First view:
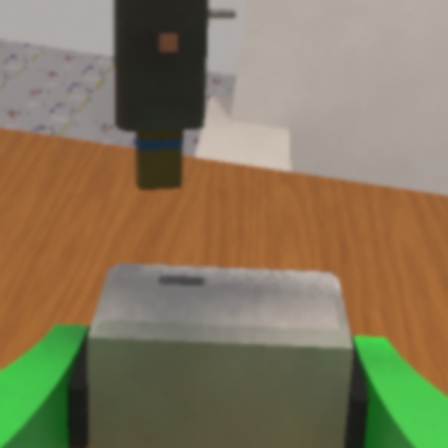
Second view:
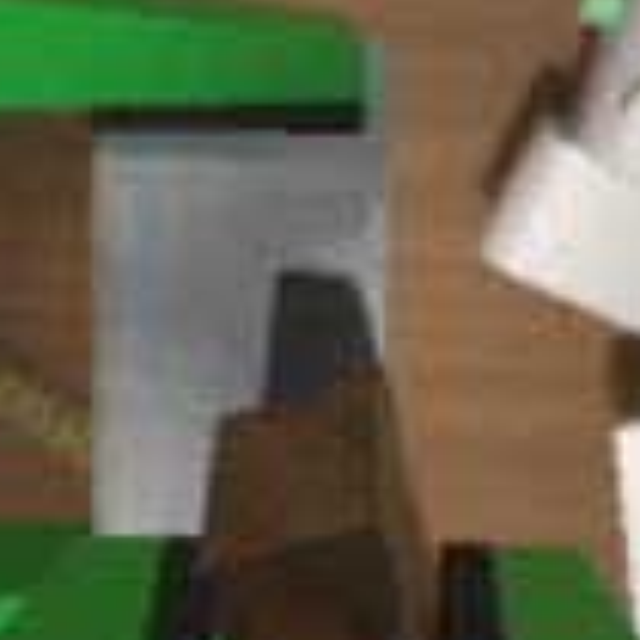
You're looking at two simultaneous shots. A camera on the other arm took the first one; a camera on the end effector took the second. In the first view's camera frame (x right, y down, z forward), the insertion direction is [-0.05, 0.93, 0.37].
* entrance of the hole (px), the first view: (181, 280)
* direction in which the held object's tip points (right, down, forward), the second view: [-0.04, -0.32, 0.95]
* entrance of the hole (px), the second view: (296, 312)
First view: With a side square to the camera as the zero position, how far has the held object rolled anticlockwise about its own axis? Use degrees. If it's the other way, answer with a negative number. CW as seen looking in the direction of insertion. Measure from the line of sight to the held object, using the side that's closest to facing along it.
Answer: +14
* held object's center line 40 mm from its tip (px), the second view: (327, 588)
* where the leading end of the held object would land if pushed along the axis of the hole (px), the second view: (336, 266)
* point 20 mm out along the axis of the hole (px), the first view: (186, 117)
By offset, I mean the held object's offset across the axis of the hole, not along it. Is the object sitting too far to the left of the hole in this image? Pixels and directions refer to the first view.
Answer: Yes
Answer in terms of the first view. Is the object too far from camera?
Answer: Yes
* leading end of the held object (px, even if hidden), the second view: (334, 319)
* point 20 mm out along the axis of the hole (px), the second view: (288, 421)
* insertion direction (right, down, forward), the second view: [-0.04, -0.32, 0.95]
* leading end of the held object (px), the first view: (158, 186)
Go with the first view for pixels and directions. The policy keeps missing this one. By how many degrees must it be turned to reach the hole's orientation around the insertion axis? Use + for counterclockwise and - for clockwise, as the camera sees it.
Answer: -18°
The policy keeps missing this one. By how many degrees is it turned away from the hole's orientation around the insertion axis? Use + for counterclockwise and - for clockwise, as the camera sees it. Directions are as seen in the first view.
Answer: 18°
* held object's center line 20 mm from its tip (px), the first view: (161, 15)
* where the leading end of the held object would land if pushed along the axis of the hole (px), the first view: (157, 270)
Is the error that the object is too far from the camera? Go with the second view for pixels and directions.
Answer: No
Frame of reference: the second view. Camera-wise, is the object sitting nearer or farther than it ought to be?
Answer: nearer
